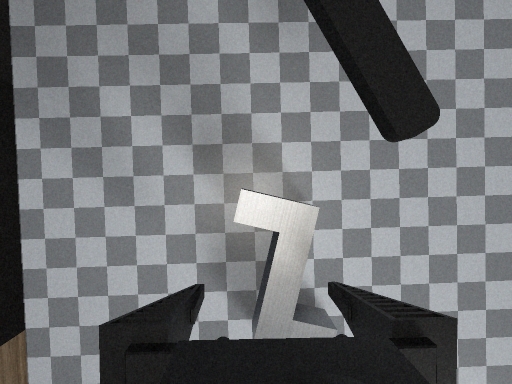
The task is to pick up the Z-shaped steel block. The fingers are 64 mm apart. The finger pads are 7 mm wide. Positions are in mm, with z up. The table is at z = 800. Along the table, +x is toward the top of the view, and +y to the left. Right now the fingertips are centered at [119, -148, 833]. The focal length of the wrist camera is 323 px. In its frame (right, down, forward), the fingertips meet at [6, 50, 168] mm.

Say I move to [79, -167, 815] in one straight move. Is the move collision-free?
Yes

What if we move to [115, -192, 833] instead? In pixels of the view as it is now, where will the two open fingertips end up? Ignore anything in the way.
[291, 296] and [412, 294]

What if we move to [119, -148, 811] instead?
[209, 277] and [318, 275]

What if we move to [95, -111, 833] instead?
[132, 335] and [257, 333]

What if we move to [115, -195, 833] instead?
[295, 296] and [416, 294]

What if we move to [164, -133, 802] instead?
[186, 199] and [291, 198]
